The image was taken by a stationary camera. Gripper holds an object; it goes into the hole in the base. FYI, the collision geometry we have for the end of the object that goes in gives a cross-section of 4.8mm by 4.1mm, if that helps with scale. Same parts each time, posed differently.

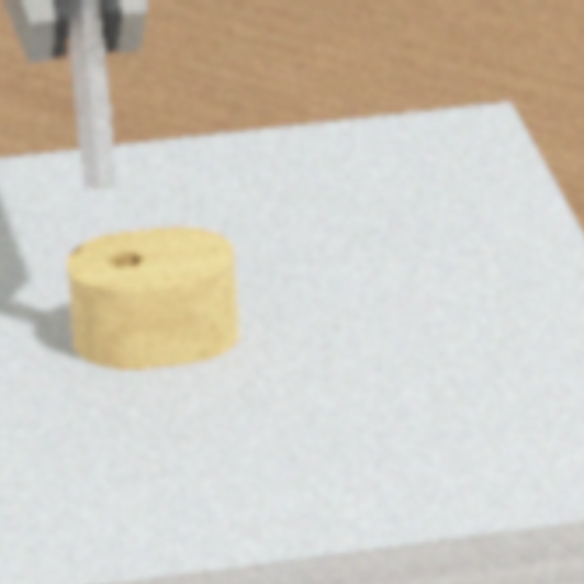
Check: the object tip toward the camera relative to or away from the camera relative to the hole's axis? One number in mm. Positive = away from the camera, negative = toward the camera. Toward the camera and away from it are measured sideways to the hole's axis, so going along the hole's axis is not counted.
-0.2
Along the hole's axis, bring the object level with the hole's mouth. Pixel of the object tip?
[106, 262]
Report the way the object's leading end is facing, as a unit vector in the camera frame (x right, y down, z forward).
[0.01, 0.77, 0.63]

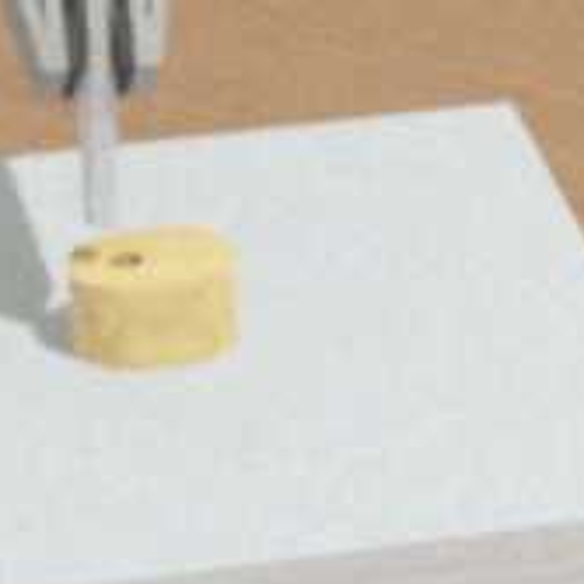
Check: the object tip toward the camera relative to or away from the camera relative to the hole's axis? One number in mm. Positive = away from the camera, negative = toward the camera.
-0.1
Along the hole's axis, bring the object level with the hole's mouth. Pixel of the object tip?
[104, 262]
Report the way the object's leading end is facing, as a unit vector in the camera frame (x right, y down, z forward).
[-0.06, 0.73, 0.69]

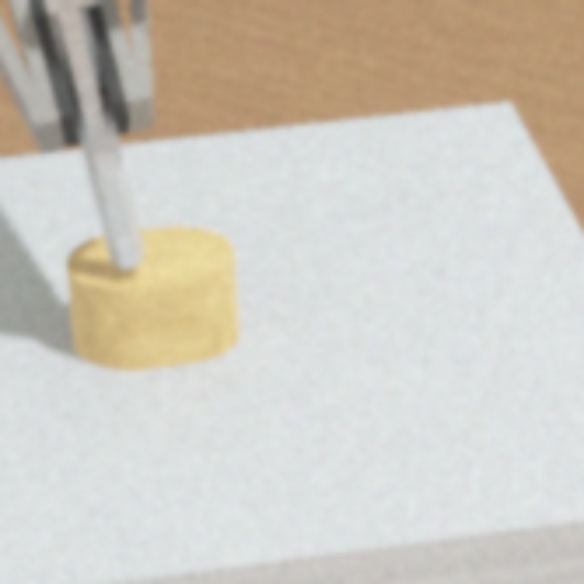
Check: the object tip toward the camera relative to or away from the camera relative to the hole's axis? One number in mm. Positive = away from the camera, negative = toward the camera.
-4.6
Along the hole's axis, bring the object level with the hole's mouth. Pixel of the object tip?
[130, 276]
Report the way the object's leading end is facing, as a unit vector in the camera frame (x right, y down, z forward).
[0.13, 0.71, 0.69]

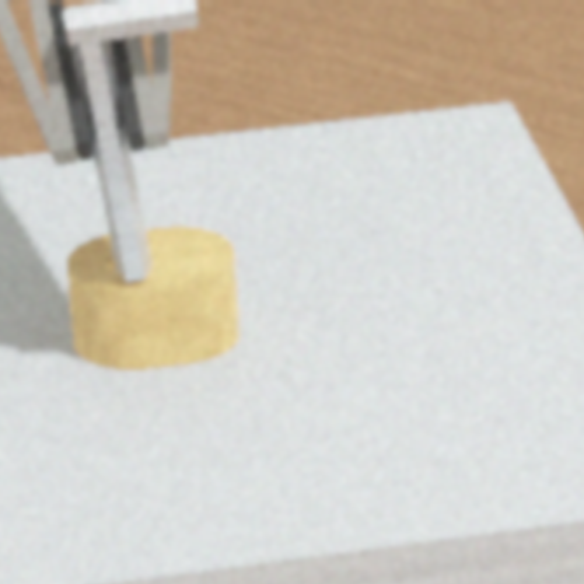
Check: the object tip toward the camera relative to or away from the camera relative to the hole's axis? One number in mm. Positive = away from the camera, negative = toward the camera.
-5.8
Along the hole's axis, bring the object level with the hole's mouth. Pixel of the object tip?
[136, 279]
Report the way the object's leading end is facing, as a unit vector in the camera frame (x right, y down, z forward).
[0.07, 0.62, 0.78]

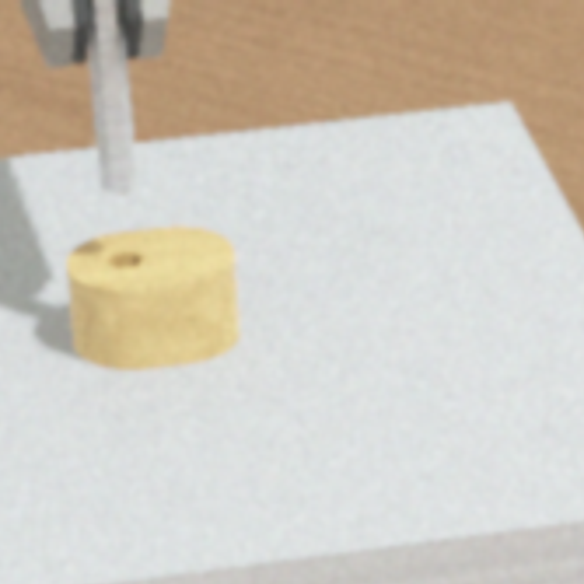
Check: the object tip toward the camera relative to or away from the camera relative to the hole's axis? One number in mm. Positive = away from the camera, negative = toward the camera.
0.0
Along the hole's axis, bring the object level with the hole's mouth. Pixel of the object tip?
[125, 260]
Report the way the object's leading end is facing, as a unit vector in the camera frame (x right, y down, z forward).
[0.01, 0.77, 0.63]

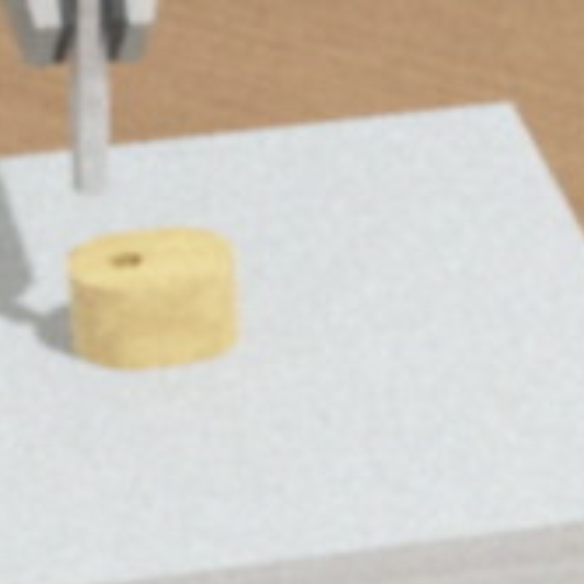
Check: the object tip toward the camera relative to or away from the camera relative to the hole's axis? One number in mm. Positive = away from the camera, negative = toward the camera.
0.0
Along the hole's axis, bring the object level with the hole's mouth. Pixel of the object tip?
[97, 262]
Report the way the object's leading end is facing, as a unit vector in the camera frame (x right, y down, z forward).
[-0.06, 0.79, 0.62]

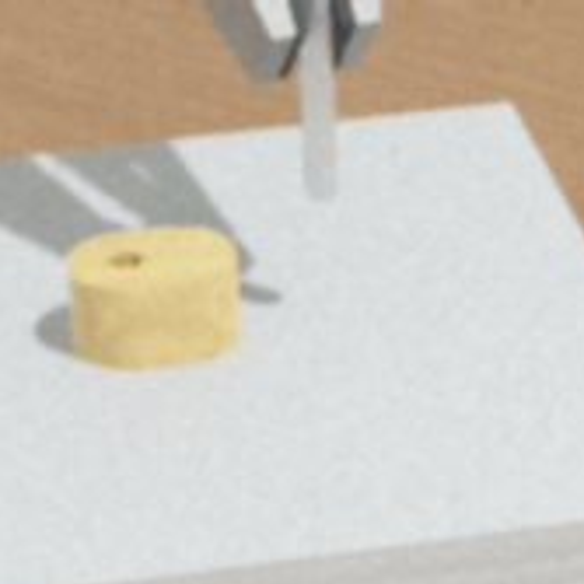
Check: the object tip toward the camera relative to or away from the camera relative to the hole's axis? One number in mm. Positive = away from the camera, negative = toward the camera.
3.4
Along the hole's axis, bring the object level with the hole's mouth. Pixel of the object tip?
[324, 238]
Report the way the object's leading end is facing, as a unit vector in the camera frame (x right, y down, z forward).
[0.01, 0.77, 0.63]

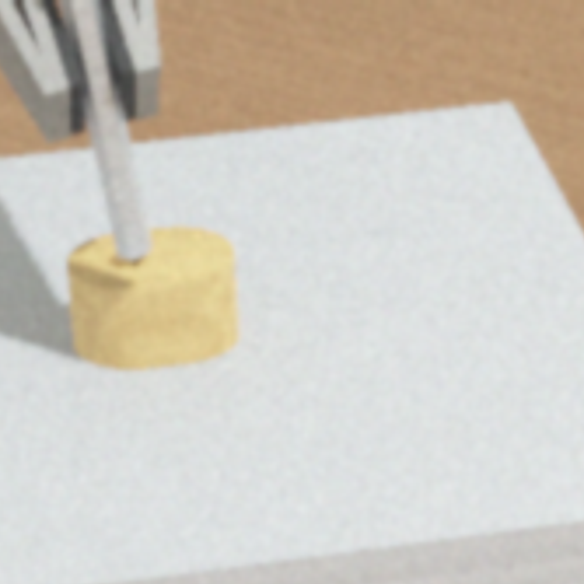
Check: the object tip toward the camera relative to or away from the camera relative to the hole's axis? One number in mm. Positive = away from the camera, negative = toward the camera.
-9.1
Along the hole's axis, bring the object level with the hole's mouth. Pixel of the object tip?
[139, 291]
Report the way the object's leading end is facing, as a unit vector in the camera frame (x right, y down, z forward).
[0.15, 0.82, 0.56]
